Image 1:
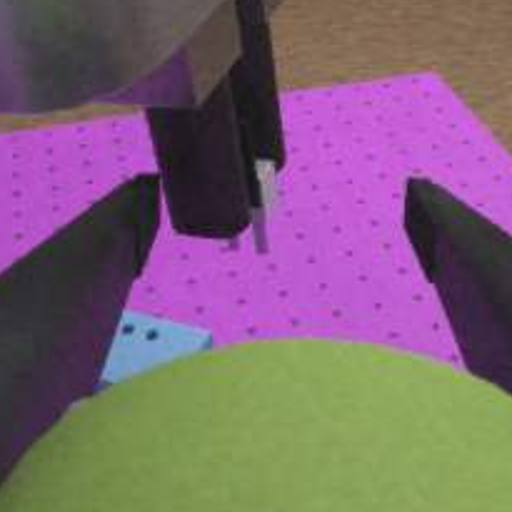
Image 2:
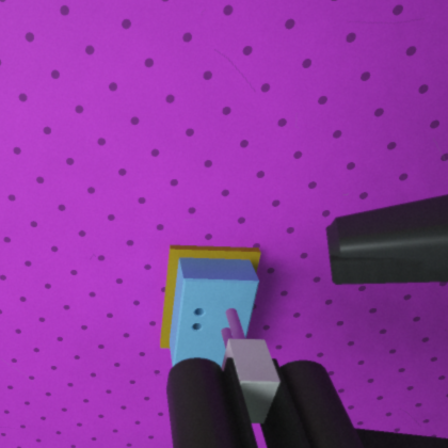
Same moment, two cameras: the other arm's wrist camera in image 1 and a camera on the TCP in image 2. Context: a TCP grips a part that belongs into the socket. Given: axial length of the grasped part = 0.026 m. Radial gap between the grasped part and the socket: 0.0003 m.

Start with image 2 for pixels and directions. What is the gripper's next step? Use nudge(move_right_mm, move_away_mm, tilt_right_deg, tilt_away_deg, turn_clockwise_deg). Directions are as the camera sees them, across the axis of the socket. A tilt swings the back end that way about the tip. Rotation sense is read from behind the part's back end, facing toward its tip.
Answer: nudge(-9.6, 34.5, 0, -6, 0)
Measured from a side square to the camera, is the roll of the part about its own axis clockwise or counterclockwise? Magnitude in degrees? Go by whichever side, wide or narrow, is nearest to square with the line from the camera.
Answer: Clockwise, 20.7°
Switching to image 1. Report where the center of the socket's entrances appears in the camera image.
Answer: (139, 332)
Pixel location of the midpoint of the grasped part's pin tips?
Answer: (248, 249)
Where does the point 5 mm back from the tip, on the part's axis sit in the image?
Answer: (245, 234)
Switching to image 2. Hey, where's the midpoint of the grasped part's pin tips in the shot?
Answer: (228, 321)
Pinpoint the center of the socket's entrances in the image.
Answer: (198, 319)
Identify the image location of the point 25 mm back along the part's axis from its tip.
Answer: (252, 401)
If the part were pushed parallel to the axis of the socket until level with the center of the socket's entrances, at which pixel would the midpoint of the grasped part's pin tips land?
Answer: (205, 246)
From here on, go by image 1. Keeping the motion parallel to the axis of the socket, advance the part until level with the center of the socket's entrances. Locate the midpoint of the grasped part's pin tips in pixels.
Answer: (253, 355)
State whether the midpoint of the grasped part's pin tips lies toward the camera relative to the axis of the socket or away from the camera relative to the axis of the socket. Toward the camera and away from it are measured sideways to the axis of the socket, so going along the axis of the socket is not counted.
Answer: Toward
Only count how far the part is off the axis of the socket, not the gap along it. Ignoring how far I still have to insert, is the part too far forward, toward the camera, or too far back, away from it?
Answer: It's too far forward.
